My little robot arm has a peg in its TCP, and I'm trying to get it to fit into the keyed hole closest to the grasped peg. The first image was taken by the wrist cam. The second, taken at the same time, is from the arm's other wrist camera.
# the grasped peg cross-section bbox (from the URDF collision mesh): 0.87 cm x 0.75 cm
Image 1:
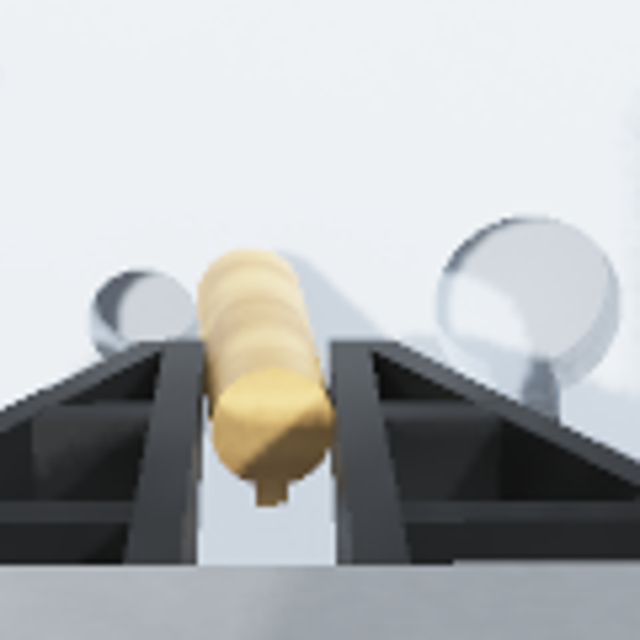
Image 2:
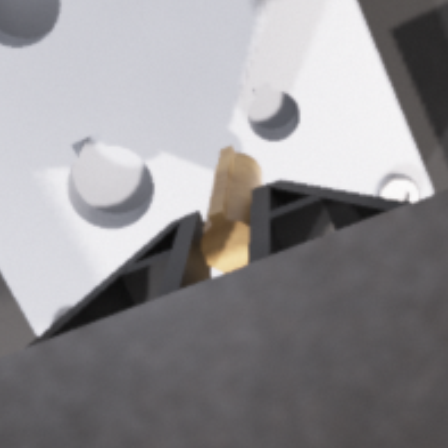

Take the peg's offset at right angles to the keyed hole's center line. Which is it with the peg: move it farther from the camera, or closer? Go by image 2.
Move it closer to the camera, 6 mm.
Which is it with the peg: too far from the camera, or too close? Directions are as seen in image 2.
Too far from the camera, 6 mm.
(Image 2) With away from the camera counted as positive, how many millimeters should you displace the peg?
-6 mm
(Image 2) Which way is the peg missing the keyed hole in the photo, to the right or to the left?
It's missing it to the left.
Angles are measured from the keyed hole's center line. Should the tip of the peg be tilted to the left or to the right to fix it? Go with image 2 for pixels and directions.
The tip should be tilted to the left.
